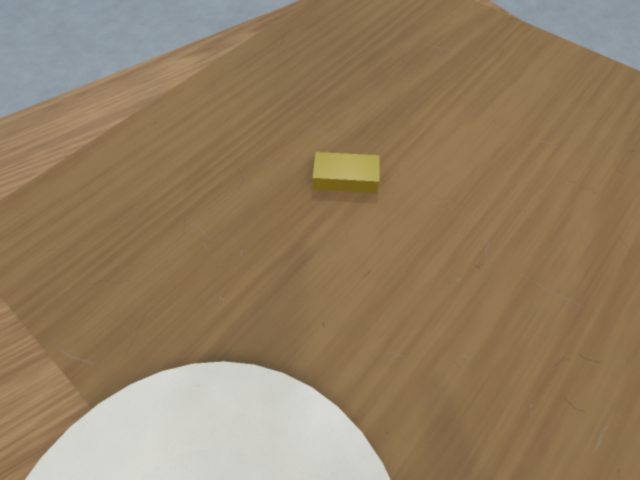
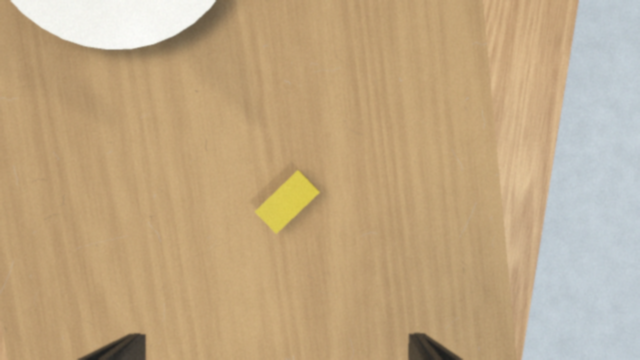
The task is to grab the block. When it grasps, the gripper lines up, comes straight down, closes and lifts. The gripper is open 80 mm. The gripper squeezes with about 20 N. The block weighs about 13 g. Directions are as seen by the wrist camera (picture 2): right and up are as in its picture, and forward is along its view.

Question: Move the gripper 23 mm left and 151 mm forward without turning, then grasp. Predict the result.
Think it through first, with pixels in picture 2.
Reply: Open fingertips: [223, 243] and [324, 243]
Their height above the table: 7 mm
Way in: clear.
Between the pads: nothing. They close 5 mm to the side of it.
Answer: The fingers miss it, and close on air.

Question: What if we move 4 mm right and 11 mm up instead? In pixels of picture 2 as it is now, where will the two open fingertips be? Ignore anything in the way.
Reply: [158, 310] and [419, 310]

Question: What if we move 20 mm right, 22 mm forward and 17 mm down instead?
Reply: [231, 358] and [442, 357]

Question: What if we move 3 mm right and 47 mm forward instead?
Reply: [210, 290] and [384, 291]
